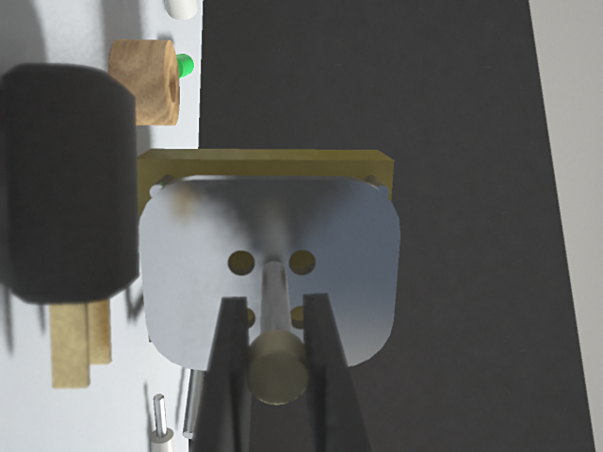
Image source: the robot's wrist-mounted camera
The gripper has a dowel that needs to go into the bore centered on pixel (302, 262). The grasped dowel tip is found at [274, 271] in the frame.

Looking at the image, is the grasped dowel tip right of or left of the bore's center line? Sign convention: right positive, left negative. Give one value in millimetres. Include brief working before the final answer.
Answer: Tip at [274, 271], bore at [302, 262]
Gap along the axis ≈ 2.3 mm
Pushed straight in, it lands at [274, 269]
Its miss has a component of 28.8 px left
Scale that way ≈ 3.13 px/mm
Offset = 28.8 / 3.13 = 9.2 mm
=> -9.2
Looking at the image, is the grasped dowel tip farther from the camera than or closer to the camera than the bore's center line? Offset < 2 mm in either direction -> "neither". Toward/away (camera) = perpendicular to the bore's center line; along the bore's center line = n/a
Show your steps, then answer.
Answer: Tip at [274, 271], bore at [302, 262]
Gap along the axis ≈ 2.3 mm
Pushed straight in, it lands at [274, 269]
Its miss has a component of 3.2 px farther from the camera
Scale that way ≈ 2.92 px/mm
Offset = 3.2 / 2.92 = 1.1 mm
=> neither
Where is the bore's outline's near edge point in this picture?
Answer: [301, 250]
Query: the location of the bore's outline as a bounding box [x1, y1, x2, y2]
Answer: [288, 250, 315, 275]
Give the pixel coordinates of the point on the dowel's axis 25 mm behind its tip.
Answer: [275, 306]
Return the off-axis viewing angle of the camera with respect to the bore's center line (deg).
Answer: 21
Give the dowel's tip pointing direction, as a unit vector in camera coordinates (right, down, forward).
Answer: [-0.06, -0.30, 0.95]
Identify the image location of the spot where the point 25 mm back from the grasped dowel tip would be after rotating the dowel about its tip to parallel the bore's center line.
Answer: [275, 306]
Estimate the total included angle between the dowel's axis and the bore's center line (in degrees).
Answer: 0
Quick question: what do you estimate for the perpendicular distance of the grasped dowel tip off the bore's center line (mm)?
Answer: 9.3
